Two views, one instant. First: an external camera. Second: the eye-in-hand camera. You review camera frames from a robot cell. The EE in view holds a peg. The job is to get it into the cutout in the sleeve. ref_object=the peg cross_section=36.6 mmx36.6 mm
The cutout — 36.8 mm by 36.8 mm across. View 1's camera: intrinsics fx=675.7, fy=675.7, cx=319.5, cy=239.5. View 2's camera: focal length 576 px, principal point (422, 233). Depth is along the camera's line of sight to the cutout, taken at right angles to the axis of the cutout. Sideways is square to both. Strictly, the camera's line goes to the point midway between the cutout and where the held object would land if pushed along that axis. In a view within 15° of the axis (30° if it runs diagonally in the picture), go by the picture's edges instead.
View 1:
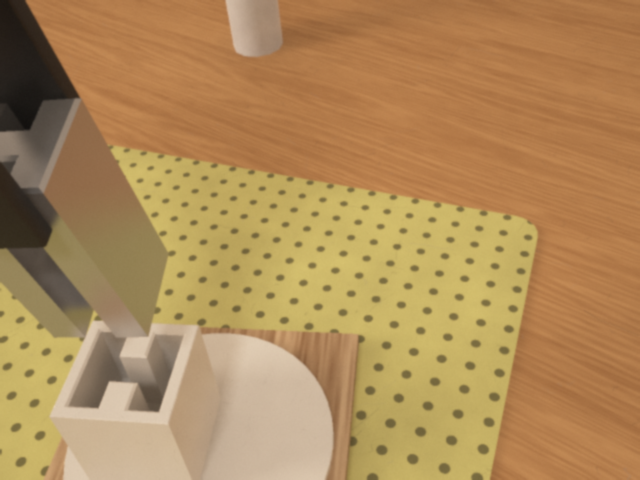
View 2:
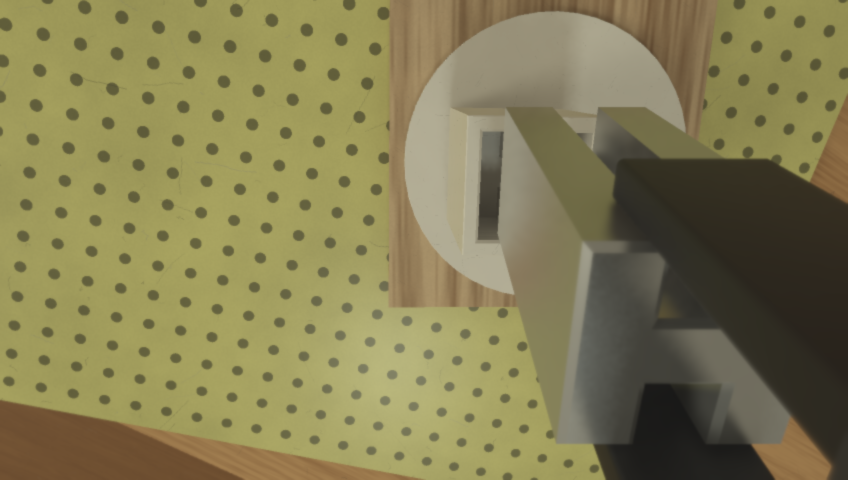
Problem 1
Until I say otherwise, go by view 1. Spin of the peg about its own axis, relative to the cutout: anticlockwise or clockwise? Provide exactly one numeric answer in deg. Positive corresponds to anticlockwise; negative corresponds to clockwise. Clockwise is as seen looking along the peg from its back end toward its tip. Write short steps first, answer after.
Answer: Across its tip, its midline runs from (72, 296) to (157, 295)
Matched to the cutout, that would run from (73, 295) to (156, 296)
So it's rolled about 1° anticlockwise
So: 1
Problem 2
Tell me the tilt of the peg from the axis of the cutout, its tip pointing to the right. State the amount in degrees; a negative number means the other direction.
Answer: 8
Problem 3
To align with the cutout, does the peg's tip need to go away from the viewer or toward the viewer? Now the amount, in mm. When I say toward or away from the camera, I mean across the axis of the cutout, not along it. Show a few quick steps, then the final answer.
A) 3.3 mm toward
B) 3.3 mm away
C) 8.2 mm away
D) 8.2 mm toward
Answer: View 1: tip at (114, 296), cutout at (127, 368)
View 2: tip at (566, 172), cutout at (534, 188)
Let g be the gap along the axis, d the offset away from view 1's camera, and s the offset to the right in view 1
s ≈ 6.2 mm
In view 1 it looks 27.0 mm out along the axis: 0.65 g + 0.76 d - 0.01 s = 27.0
In view 2 it looks 4.3 mm out along the axis: 0.3 g - 0.9 d + 0.33 s = 4.3
Solving: g = 32.1 mm, d = 8.2 mm
So: D
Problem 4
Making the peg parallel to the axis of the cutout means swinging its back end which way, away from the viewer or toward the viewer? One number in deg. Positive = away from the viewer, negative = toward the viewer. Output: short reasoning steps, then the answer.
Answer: If it were straight, the peg would be seen about 46° from end-on
It's seen about 40° from end-on
Its back end leans 46 - 40 = 6° toward the viewer, so its tip points away from the viewer
So: 6
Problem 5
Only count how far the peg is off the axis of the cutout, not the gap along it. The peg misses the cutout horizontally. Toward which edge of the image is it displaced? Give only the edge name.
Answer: right
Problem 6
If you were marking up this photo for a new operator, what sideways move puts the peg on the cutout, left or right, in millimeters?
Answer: Left, 6.2 mm
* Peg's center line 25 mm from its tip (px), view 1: (87, 258)
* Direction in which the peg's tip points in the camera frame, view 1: [0.14, 0.59, 0.80]
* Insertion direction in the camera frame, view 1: [0.07, 0.72, 0.69]
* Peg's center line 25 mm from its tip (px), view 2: (590, 206)
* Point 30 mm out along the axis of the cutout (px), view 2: (560, 206)
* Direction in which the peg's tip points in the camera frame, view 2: [0.00, -0.42, 0.91]
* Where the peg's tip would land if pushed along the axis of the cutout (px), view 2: (537, 157)
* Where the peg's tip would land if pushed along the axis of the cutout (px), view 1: (136, 347)
